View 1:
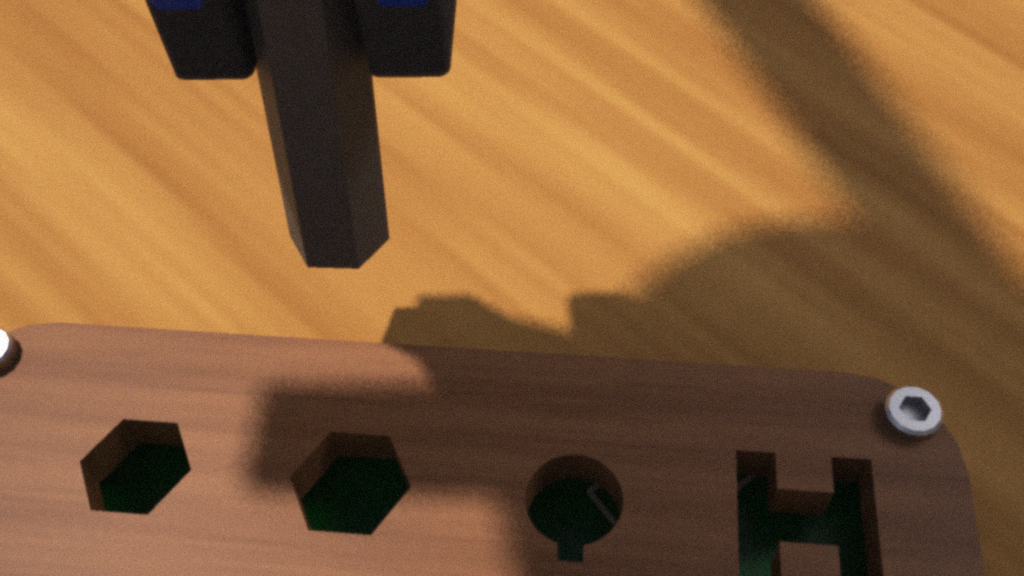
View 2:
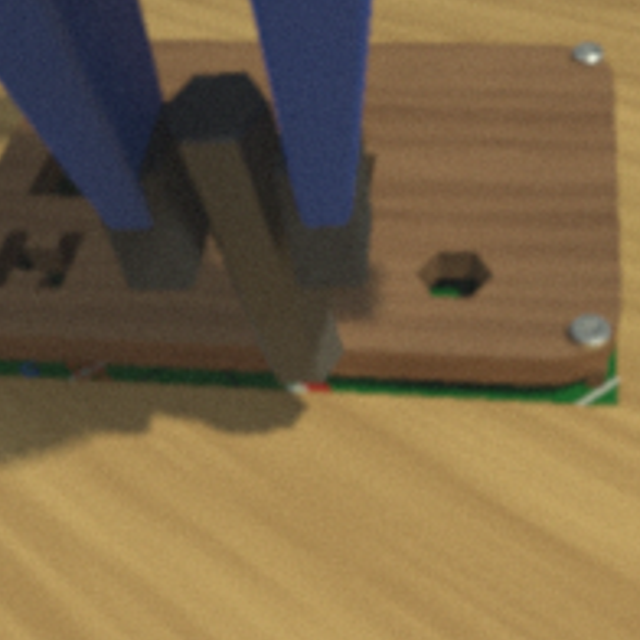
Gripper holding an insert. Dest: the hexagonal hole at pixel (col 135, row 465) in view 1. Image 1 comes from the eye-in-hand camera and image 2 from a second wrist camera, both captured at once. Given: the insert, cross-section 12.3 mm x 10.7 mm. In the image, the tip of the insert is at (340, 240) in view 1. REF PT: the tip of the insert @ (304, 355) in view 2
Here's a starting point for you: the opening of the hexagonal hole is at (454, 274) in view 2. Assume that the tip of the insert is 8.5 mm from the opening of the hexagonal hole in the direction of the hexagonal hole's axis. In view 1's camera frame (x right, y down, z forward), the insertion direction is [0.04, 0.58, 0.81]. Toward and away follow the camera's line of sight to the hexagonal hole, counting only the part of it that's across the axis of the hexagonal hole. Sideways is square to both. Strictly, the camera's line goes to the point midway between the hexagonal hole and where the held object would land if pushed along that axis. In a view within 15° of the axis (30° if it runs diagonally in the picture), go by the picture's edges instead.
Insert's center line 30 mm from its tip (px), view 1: (307, 28)
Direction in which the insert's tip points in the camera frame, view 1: [-0.01, 0.69, 0.72]
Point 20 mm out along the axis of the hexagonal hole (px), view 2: (452, 177)
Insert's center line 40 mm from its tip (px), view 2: (230, 151)
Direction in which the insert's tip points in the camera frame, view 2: [0.10, 0.46, 0.88]
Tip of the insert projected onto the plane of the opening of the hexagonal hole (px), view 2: (312, 392)
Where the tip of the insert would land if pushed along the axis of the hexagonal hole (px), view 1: (351, 280)

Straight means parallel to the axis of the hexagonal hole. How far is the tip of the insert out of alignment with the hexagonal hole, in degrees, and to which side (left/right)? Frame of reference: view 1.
6 degrees, left

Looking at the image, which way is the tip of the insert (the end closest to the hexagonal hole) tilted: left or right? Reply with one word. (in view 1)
left

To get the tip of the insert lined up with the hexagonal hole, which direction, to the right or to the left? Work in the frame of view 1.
Left

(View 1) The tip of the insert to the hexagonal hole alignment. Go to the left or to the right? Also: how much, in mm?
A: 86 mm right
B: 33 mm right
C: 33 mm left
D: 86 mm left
C

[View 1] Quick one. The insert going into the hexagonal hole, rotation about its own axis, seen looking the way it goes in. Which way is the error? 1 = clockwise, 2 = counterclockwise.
2

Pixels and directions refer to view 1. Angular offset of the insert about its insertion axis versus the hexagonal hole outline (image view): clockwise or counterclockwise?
counterclockwise

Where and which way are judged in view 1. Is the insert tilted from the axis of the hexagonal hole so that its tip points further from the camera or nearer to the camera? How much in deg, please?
Nearer, 6°

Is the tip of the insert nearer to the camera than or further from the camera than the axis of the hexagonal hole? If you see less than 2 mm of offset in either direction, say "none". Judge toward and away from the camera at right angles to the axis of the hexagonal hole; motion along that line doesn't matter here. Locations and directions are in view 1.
Further

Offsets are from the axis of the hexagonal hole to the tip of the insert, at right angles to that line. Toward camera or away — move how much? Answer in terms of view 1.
11 mm toward the camera.

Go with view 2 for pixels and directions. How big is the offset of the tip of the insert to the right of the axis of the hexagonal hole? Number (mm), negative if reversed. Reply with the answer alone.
-25

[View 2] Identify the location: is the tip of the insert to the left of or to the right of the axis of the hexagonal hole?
Left
